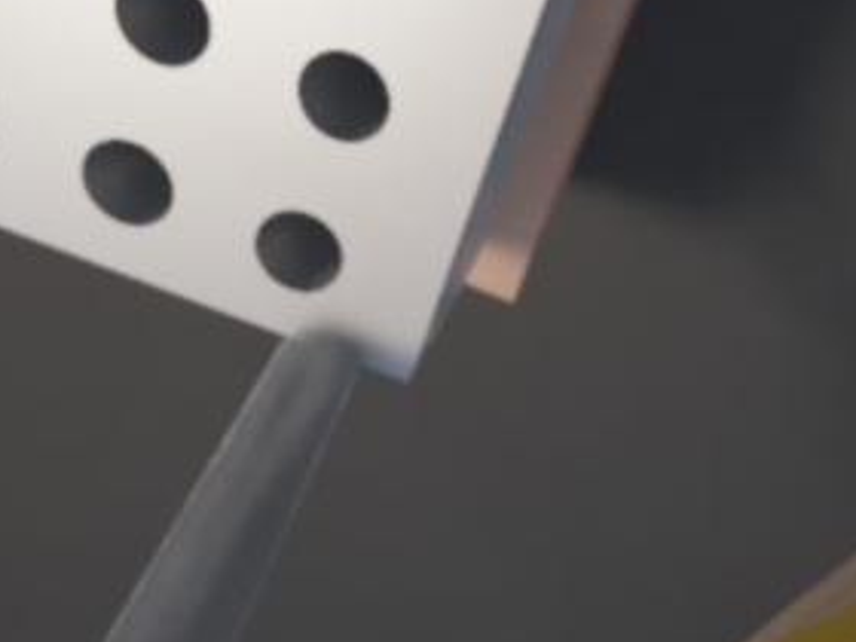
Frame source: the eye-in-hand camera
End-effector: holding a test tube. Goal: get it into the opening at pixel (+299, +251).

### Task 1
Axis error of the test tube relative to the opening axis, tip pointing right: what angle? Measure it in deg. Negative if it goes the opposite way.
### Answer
-2

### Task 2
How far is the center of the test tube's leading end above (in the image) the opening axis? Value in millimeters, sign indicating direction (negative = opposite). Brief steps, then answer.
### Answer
Tip at x=319, y=360, opening at x=299, y=251
Gap along the axis ≈ 1.6 mm
Pushed straight in, it lands at x=322, y=356
Its miss has a component of 106.2 px toward the bottom of the picture
Scale that way ≈ 6.08 px/mm
Offset = 106.2 / 6.08 = 17.5 mm
So: -17.5

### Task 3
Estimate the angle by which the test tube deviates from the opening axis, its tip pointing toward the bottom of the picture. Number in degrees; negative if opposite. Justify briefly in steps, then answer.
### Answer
Tip at x=319, y=360
50 mm back along its center line: x=220, y=551
If it were straight, that would be at x=195, y=526
The difference has a component of 26.9 px toward the bottom of the picture
At about 7.07 px/mm, that's 26.9 / 7.07 = 3.8 mm
Its back end leans asin(3.8 / 50) = 4° that way, so its tip points toward the top of the picture
So: -4
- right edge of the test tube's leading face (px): x=354, y=358
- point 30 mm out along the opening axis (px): x=225, y=326
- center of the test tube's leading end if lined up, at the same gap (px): x=295, y=255
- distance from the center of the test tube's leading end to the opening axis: 17.5 mm
